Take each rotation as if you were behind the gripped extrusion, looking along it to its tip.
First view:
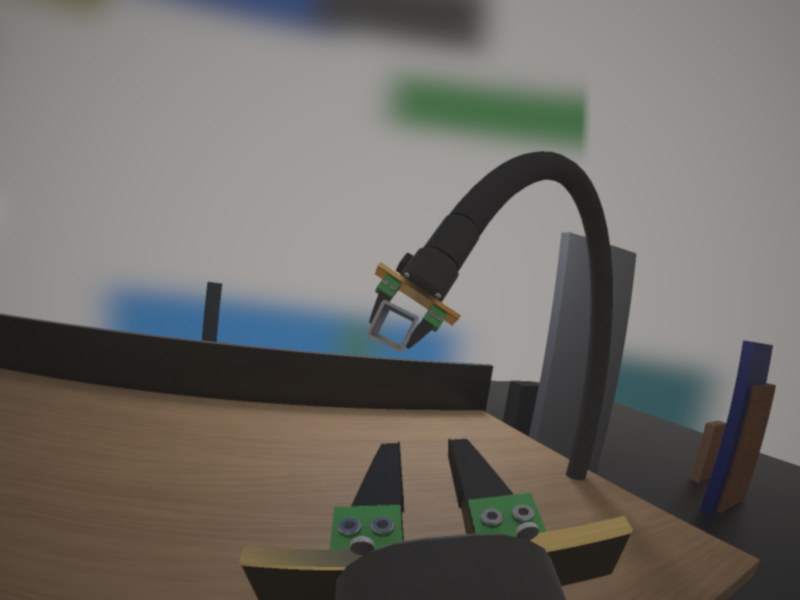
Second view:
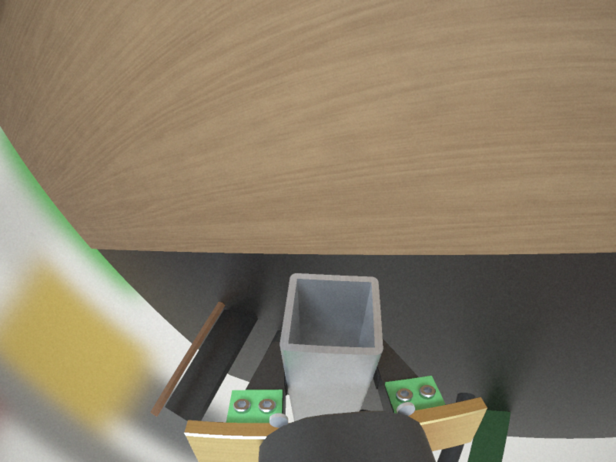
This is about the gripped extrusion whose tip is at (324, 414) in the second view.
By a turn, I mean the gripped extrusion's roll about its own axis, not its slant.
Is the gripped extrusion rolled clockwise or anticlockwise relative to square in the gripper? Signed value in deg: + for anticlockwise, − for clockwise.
-7.5
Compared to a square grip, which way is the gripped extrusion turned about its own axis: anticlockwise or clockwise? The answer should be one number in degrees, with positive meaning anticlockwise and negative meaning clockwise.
-7.5
